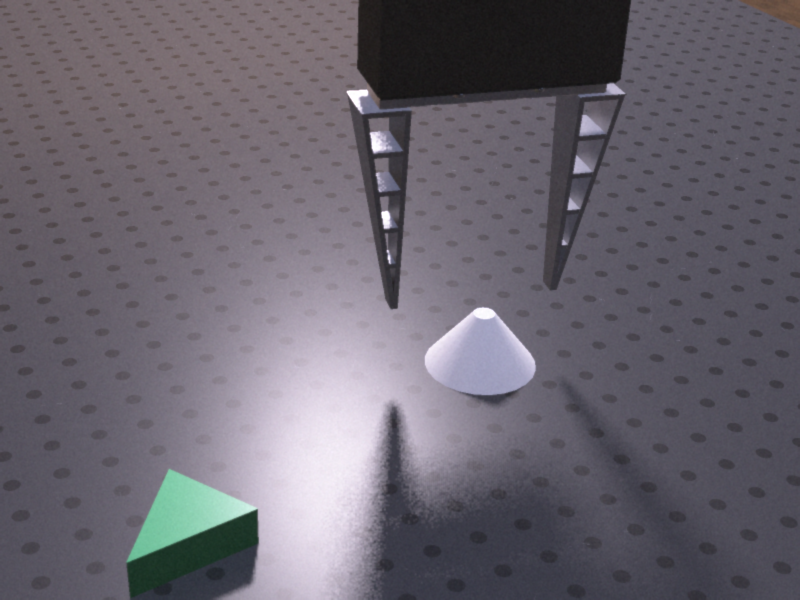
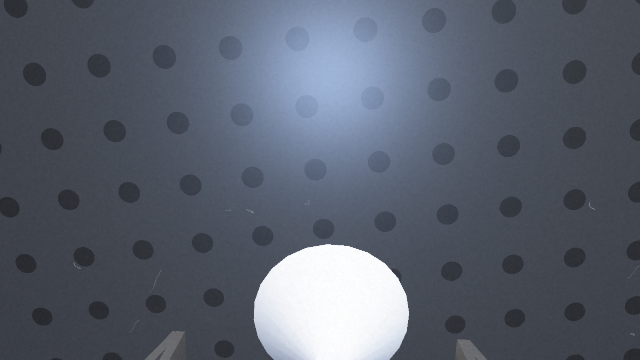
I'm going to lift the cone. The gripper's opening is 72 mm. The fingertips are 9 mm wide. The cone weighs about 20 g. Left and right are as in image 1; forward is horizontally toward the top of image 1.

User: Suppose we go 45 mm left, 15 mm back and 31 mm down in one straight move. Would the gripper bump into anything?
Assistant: Yes.
